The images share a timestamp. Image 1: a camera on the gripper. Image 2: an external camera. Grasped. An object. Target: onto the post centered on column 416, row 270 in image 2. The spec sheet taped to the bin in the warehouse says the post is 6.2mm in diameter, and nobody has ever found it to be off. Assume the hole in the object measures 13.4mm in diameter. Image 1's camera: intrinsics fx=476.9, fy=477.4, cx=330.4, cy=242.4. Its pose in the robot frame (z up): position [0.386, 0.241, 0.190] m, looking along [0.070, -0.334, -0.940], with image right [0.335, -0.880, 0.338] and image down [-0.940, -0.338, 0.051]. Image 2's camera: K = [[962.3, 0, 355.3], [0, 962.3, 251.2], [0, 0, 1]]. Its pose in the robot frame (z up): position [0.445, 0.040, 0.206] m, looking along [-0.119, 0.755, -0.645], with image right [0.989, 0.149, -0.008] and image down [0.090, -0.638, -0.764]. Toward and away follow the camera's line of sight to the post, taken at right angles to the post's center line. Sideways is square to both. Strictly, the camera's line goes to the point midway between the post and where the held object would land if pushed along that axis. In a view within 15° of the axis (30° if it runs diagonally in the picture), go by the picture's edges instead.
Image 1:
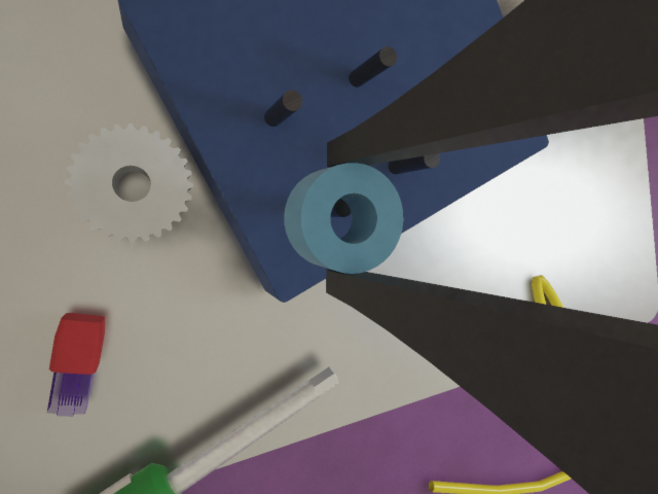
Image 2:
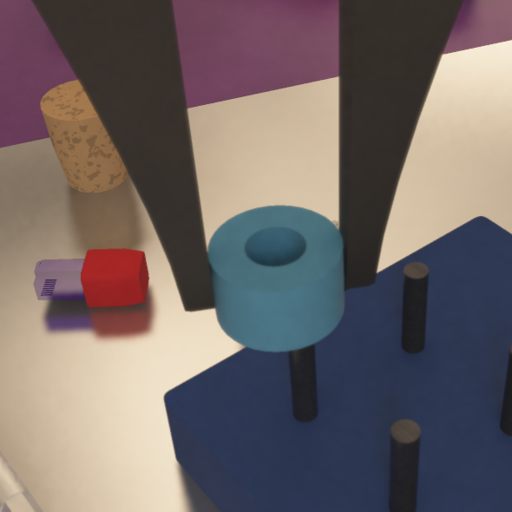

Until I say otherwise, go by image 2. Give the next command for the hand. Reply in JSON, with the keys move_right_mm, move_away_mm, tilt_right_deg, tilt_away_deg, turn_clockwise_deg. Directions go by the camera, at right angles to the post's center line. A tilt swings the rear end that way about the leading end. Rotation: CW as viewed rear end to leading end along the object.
{"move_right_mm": 32.3, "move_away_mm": 17.3, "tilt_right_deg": 0, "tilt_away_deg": 0, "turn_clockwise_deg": 0}
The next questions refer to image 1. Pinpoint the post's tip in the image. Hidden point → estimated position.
[292, 100]
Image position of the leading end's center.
[331, 218]
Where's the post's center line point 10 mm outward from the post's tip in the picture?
[302, 92]
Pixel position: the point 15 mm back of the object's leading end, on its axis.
[350, 218]
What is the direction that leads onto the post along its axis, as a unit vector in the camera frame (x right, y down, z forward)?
[-0.34, -0.05, 0.94]
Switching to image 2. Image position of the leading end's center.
[280, 306]
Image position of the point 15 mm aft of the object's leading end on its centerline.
[276, 256]
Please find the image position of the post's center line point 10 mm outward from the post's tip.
[417, 238]
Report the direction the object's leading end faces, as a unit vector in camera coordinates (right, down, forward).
[0.01, 0.76, 0.64]
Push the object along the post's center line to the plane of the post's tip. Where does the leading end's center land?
[281, 321]
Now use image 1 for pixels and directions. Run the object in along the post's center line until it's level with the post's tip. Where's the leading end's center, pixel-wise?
[326, 218]
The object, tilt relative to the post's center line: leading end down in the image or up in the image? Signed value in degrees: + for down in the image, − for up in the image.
0
